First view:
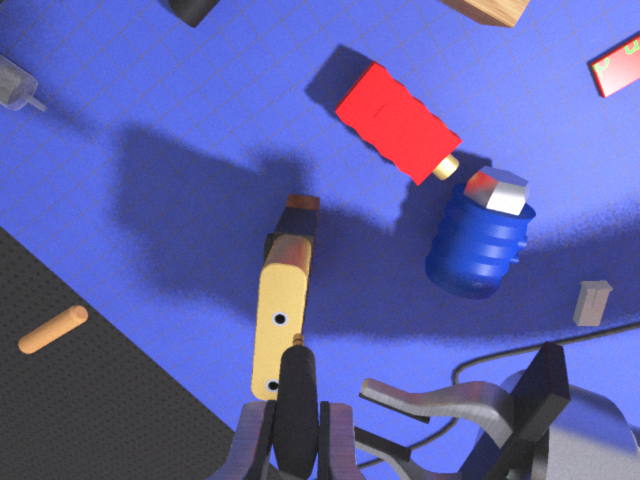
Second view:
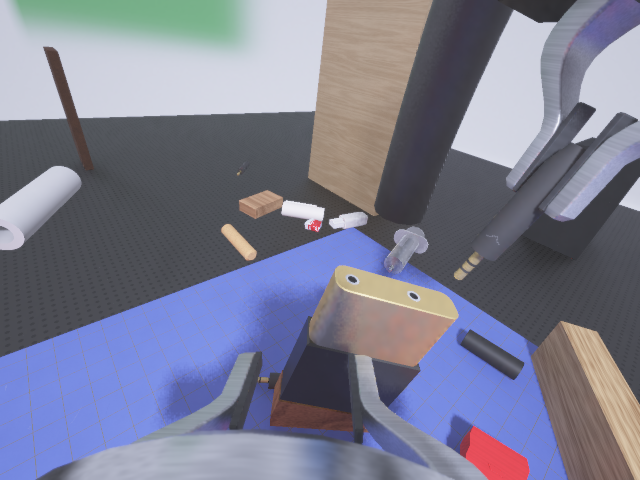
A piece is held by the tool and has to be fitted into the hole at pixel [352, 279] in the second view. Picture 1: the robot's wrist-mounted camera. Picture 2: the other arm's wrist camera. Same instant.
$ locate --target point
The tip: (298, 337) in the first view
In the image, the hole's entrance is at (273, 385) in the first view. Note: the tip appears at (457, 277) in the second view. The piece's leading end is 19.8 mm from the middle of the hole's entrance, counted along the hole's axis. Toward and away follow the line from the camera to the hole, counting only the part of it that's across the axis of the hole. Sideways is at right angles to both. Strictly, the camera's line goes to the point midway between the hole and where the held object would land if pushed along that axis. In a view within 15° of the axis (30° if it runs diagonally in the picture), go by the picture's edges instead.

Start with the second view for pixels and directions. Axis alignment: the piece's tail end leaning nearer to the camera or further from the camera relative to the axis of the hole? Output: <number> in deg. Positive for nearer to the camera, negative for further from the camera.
1

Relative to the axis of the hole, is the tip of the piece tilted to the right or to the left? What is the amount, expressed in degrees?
5° left

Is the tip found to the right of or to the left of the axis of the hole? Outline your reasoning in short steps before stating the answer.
Tip at (457, 277), hole at (352, 279)
Gap along the axis ≈ 19.8 mm
Pushed straight in, it lands at (429, 312)
Its miss has a component of 82.7 px to the right
Scale that way ≈ 2.54 px/mm
Offset = 82.7 / 2.54 = 32.6 mm
Answer: Right
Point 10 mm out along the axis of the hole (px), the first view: (269, 403)
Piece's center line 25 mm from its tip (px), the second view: (506, 226)
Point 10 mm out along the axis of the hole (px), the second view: (362, 261)
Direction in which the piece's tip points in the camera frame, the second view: [-0.38, 0.73, 0.56]
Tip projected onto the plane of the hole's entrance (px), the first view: (302, 308)

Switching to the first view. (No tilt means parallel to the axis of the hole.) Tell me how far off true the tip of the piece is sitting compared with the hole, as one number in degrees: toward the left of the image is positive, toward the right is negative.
3°

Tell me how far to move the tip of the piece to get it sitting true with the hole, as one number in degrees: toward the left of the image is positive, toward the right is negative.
-3°
